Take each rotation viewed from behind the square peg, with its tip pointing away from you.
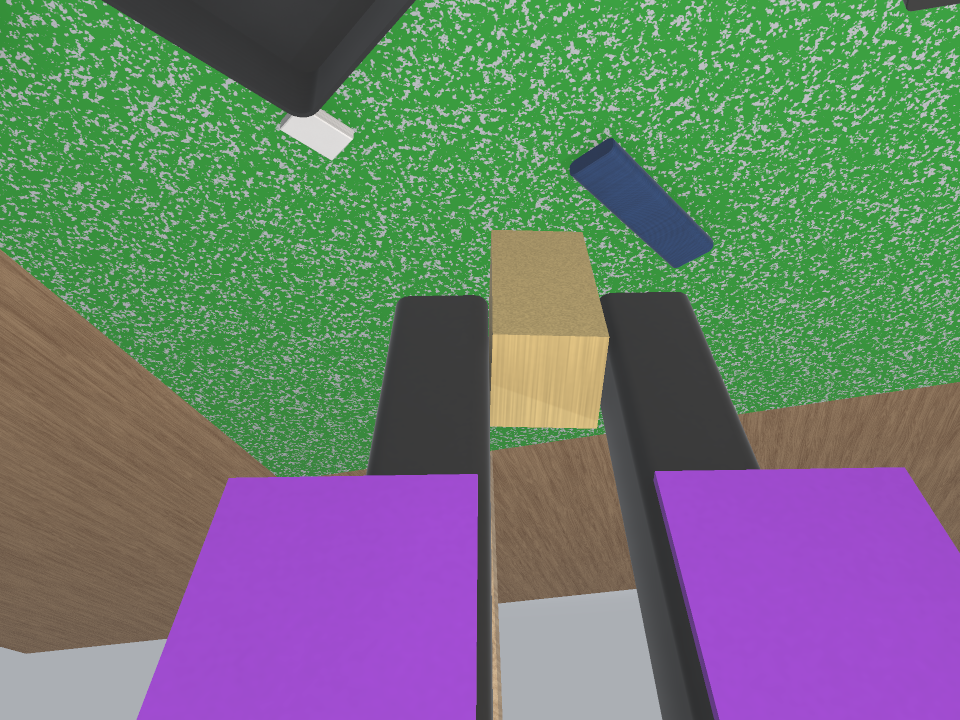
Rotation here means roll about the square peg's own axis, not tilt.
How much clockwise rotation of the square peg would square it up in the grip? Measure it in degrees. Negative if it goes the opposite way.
-2
